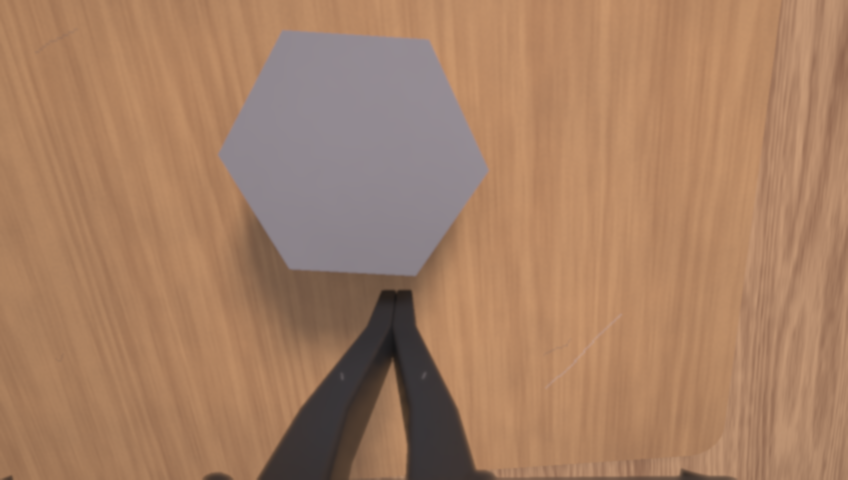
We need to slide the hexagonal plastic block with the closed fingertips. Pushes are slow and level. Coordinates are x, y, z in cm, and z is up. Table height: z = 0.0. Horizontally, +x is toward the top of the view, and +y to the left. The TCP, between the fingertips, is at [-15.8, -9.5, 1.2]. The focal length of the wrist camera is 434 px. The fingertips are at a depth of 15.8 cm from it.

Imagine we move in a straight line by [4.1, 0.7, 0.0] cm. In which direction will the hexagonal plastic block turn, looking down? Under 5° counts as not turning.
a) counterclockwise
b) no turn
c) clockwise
b

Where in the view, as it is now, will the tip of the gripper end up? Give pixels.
[372, 196]

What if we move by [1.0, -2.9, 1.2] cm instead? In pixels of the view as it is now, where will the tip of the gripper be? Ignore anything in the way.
[480, 296]

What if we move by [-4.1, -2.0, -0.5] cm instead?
[449, 395]

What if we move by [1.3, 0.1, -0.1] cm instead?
[392, 271]
